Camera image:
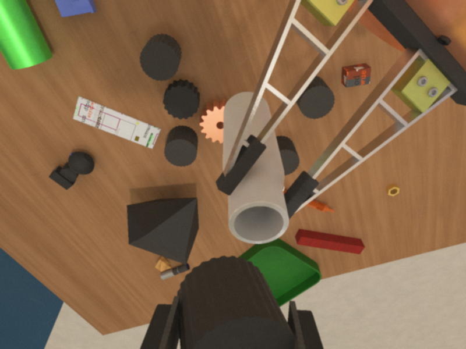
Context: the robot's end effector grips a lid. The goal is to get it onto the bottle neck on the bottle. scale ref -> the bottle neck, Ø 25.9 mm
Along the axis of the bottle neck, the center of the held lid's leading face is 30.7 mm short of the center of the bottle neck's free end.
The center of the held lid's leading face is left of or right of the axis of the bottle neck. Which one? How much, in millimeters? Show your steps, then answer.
Leading end at [222, 295], bottle neck at [258, 224]
Gap along the axis ≈ 30.7 mm
Pushed straight on, it lands at [222, 232]
Its miss has a component of 36.1 px left
Scale that way ≈ 2.32 px/mm
Offset = 36.1 / 2.32 = 15.6 mm
So: left, 15.6 mm
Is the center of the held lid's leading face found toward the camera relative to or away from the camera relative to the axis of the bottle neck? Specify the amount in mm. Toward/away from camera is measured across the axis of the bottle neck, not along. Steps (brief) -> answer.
Leading end at [222, 295], bottle neck at [258, 224]
Gap along the axis ≈ 30.7 mm
Pushed straight on, it lands at [222, 232]
Its miss has a component of 6.2 px away from the camera
Scale that way ≈ 1.62 px/mm
Offset = 6.2 / 1.62 = 3.8 mm
So: away, 3.8 mm
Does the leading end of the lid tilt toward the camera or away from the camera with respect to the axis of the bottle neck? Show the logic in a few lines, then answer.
If it were straight, the lid would be seen about 57° from end-on
It's seen about 40° from end-on
Its tail end leans 57 - 40 = 17° toward the camera, so its leading end points away from the camera
So: away
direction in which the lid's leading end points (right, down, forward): [-0.21, -0.31, 0.93]
